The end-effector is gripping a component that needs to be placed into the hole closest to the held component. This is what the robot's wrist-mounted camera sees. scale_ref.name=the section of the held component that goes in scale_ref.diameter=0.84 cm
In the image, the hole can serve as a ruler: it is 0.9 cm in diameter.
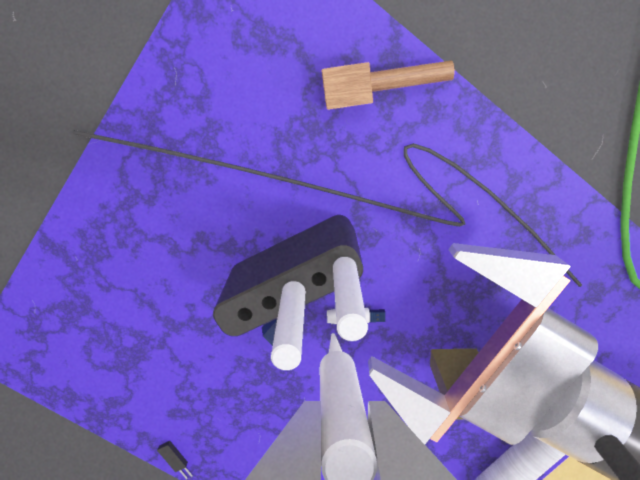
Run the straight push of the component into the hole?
No. Swing the component's rear end 15° away from the camera, pivoting on its tip. Move the component 6.8 mm left and 5.2 mm towards the camera. Then slide it straight in.

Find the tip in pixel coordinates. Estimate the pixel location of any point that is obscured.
(333, 334)

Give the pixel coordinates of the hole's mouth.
(319, 279)

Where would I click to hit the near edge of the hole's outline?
(318, 272)

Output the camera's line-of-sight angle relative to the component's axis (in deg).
16°

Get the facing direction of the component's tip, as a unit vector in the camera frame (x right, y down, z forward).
[-0.01, -0.08, 1.00]

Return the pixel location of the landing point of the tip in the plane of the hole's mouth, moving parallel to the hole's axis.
(330, 287)

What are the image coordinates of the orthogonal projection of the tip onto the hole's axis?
(318, 325)
